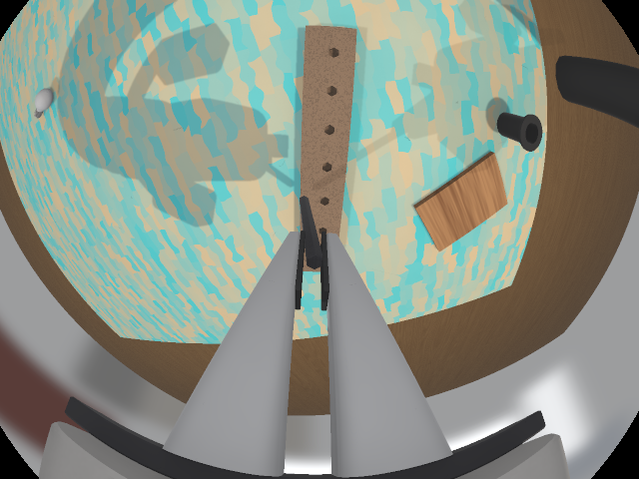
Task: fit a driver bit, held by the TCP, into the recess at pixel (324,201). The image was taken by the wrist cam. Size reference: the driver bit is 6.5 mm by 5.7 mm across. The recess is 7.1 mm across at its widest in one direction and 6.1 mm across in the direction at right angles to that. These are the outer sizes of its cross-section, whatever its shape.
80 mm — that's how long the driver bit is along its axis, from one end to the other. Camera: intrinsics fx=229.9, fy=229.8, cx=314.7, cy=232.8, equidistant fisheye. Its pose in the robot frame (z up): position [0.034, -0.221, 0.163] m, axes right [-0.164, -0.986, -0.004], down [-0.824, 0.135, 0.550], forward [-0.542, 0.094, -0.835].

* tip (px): (303, 200)
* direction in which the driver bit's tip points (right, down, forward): [-0.09, -0.40, 0.91]
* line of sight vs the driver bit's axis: 16°
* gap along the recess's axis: 11.2 mm
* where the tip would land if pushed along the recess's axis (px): (304, 193)
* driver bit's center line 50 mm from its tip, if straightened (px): (299, 244)
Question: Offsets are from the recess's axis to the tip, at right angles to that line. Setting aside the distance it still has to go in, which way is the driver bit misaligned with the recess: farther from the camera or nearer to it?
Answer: Nearer
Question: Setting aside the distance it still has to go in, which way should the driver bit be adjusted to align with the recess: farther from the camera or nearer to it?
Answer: Farther
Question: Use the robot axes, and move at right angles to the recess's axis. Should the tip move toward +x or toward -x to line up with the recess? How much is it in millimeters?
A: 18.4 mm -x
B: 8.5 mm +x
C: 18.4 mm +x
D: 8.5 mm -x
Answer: D
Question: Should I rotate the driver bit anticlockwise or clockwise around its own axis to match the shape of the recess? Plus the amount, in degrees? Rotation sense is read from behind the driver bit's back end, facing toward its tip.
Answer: Unclear from this view: somewhere between 8° clockwise and 21° anticlockwise. A closer look or another angle would help.
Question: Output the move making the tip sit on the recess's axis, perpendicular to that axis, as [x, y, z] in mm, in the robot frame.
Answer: [-8.5, -13.3, 0.0]
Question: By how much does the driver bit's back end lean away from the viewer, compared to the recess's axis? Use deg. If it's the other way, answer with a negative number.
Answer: -9
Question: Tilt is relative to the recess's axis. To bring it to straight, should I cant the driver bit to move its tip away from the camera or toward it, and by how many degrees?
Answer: Tip toward the camera, 9°
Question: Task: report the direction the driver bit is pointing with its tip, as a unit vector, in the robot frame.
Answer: [-0.14, 0.12, -0.98]
